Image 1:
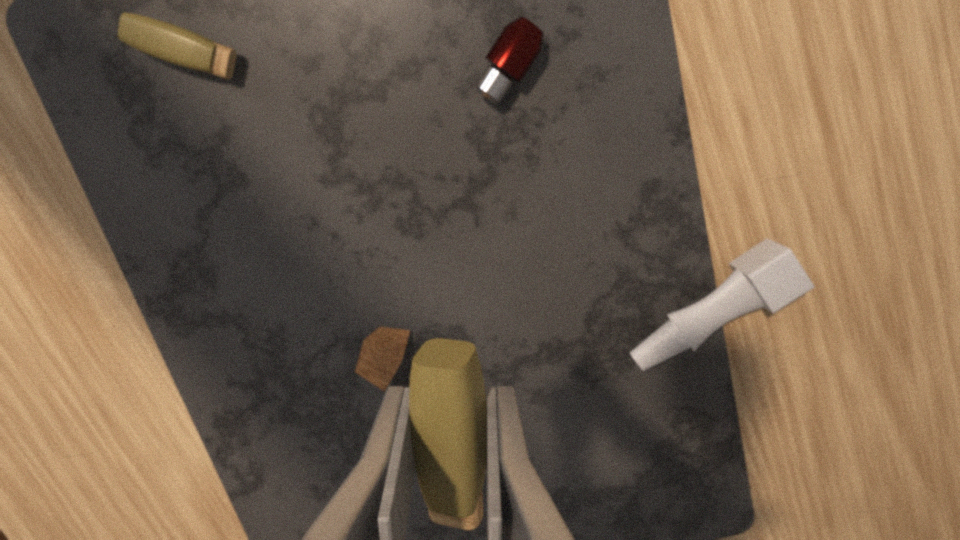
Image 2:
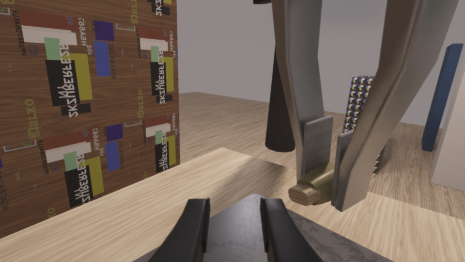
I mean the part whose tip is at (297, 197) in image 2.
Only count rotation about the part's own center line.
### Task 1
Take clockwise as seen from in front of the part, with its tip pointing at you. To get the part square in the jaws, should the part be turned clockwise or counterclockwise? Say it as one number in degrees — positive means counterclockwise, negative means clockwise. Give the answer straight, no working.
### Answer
-17
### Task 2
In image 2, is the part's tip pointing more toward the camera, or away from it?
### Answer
toward
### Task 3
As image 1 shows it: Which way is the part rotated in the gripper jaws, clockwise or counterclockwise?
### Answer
clockwise
